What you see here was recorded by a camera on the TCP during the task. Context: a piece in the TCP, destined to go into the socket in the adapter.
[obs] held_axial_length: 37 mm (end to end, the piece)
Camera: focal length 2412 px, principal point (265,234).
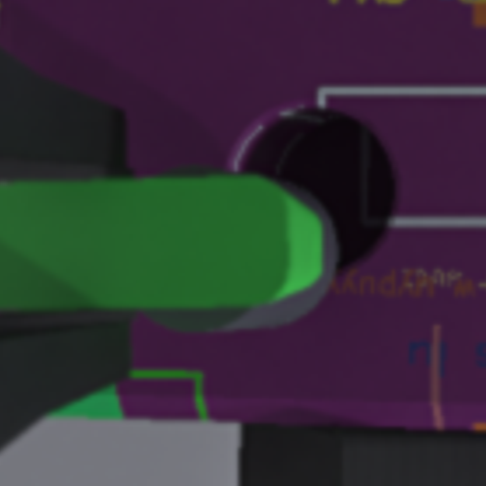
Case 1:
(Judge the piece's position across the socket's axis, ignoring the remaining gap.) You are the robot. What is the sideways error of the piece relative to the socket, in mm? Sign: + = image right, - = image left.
-2.7 mm
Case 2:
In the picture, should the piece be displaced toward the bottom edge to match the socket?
No
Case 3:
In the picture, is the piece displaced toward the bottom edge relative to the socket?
Yes
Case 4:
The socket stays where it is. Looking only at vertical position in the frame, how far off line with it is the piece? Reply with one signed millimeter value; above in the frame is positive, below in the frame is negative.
-4.4 mm
